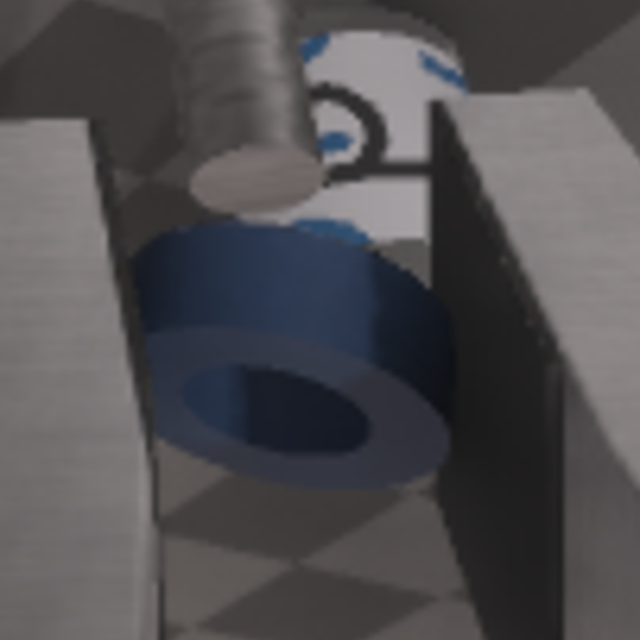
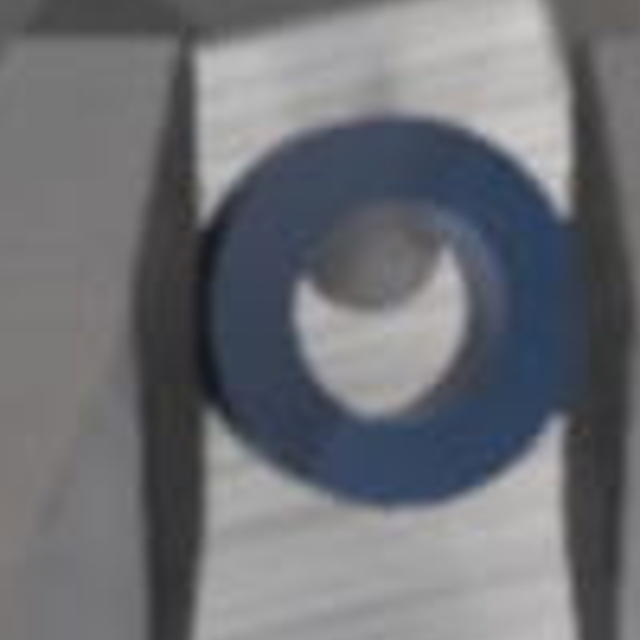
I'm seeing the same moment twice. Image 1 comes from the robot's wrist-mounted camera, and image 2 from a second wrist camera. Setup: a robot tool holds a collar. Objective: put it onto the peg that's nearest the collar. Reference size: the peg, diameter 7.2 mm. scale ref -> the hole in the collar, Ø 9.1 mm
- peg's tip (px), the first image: (258, 181)
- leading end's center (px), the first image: (289, 303)
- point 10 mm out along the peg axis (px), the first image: (289, 360)
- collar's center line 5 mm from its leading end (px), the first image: (277, 398)
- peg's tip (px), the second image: (368, 237)
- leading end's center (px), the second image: (365, 305)
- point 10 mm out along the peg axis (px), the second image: (367, 240)
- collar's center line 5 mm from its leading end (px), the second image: (398, 309)
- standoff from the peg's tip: 8.4 mm
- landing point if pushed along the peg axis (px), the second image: (366, 298)
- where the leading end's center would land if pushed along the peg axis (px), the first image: (262, 153)

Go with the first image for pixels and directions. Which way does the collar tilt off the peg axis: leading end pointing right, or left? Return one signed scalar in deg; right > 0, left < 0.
16.2

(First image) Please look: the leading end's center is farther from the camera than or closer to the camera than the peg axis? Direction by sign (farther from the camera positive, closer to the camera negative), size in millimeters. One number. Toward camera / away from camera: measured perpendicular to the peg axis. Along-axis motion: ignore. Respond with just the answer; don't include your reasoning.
-2.8

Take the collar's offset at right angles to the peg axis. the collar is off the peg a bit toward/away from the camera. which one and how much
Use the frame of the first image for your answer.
toward, 2.8 mm

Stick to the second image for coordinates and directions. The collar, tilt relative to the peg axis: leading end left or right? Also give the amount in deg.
16.2° left

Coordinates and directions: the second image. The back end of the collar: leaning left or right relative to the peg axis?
right
